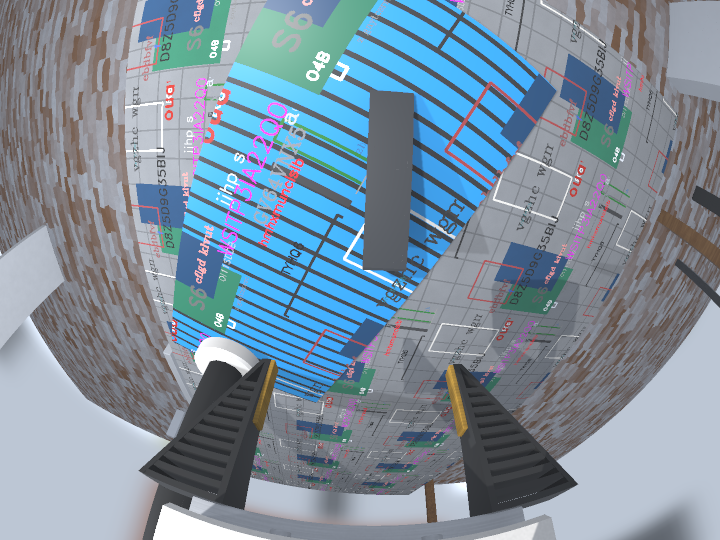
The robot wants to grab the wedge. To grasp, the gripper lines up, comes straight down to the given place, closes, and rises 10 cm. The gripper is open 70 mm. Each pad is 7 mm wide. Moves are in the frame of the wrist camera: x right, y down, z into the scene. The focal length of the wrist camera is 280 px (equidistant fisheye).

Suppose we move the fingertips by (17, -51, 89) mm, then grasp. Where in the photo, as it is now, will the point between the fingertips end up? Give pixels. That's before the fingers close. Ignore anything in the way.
(385, 253)

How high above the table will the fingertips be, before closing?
34 mm

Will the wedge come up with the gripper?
Yes.
